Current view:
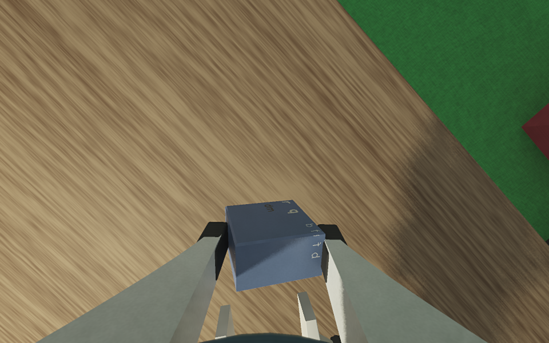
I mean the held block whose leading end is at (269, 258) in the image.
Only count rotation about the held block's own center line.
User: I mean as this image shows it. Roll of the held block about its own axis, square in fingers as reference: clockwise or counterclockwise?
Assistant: counterclockwise

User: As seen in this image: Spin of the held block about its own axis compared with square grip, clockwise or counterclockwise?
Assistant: counterclockwise

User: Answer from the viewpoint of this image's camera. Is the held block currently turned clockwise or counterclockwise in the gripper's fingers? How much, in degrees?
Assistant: 17° counterclockwise

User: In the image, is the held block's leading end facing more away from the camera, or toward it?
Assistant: away
